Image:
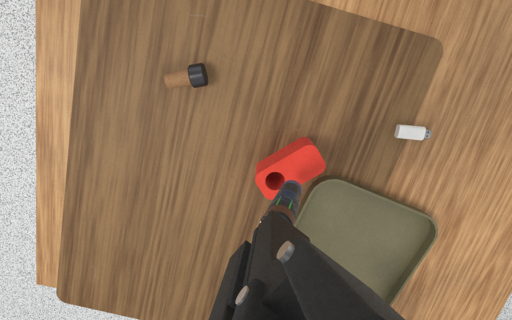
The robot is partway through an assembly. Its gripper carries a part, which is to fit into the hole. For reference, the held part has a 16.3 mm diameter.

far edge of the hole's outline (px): (276, 190)
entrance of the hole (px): (275, 181)
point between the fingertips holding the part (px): (268, 249)
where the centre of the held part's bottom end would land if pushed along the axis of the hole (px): (288, 177)

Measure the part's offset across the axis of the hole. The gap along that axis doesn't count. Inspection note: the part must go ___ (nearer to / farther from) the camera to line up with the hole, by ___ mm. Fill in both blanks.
Farther from, 1.6 mm

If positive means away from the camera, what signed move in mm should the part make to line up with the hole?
+1.6 mm

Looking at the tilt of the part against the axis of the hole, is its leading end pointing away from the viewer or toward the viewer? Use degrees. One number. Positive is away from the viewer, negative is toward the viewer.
13

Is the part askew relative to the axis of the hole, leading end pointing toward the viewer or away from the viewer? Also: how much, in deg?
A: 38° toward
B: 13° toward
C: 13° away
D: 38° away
C
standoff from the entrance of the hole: 29.1 mm
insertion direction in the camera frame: [0.02, -0.29, 0.96]
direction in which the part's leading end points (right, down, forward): [0.20, -0.10, 0.97]

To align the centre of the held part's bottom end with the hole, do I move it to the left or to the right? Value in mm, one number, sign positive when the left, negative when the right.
11.8

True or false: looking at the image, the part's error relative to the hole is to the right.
True

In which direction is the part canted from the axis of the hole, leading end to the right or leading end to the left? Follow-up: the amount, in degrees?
8° right

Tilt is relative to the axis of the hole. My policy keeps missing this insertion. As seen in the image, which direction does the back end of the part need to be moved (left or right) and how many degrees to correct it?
Right, 8 degrees
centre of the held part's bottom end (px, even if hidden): (291, 190)
